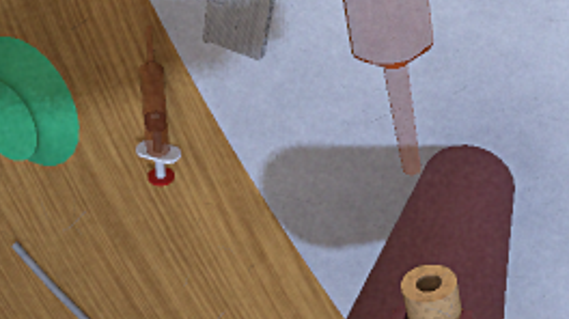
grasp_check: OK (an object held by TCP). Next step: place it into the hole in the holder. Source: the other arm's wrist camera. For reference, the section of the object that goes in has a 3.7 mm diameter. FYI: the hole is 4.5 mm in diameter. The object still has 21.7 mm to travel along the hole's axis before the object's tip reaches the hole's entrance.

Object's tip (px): (412, 170)
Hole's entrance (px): (428, 283)
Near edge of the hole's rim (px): (430, 291)
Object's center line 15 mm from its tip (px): (398, 86)
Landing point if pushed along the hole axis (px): (431, 272)
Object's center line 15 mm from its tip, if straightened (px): (398, 86)
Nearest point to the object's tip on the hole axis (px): (409, 180)

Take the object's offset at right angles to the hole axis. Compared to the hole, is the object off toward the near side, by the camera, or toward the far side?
Toward the far side, 3 mm.

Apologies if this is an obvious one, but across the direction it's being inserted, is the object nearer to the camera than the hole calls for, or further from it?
further

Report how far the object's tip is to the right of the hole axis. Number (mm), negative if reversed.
1
